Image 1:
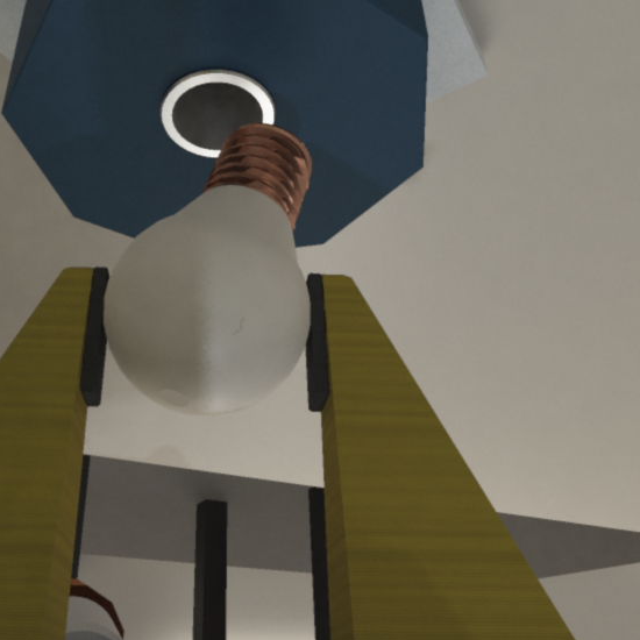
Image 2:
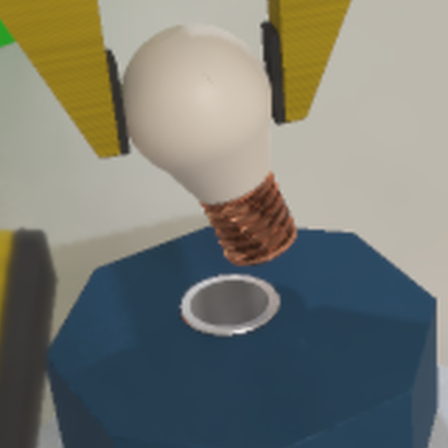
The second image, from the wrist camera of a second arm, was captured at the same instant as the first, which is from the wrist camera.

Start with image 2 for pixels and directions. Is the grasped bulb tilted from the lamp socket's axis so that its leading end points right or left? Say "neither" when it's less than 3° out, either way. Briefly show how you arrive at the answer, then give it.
Leading end at (263, 244)
50 mm back along its center line: (168, 41)
If it were straight, that would be at (243, 30)
The difference has a component of 76.2 px left
At about 5.11 px/mm, that's 76.2 / 5.11 = 14.9 mm
Its rear end leans asin(14.9 / 50) = 17° that way, so its leading end points right
Answer: right
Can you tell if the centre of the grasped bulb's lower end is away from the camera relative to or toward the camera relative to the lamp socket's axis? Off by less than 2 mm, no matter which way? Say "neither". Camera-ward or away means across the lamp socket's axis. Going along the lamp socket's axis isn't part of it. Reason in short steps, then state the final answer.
Image 2: leading end at (263, 244), lamp socket at (229, 302)
Image 1: leading end at (267, 159), lamp socket at (217, 118)
Let g be the gap along the axis, d the offset away from image 2's camera, and s the offset to the right in image 2
s ≈ 8.5 mm
In image 2 it looks 11.7 mm out along the axis: 0.81 g + 0.58 d - 0.01 s = 11.7
In image 1 it looks 6.8 mm out along the axis: 0.7 g - 0.7 d + 0.15 s = 6.8
Solving: g = 11.8 mm, d = 3.9 mm
Answer: away
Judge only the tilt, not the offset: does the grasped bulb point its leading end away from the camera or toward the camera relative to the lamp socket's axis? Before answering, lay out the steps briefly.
If it were straight, the grasped bulb would be seen about 57° from end-on
It's seen about 61° from end-on
Its rear end leans 61 - 57 = 4° away from the camera, so its leading end points toward the camera
Answer: toward
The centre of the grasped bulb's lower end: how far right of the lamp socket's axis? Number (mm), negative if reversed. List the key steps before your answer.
Leading end at (263, 244), lamp socket at (229, 302)
Gap along the axis ≈ 11.7 mm
Pushed straight in, it lands at (267, 288)
Its miss has a component of 38.9 px right
Scale that way ≈ 4.55 px/mm
Offset = 38.9 / 4.55 = 8.5 mm
Answer: 8.5
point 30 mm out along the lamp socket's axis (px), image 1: (214, 249)
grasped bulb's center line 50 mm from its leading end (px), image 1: (177, 389)
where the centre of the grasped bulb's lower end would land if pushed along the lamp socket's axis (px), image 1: (266, 112)
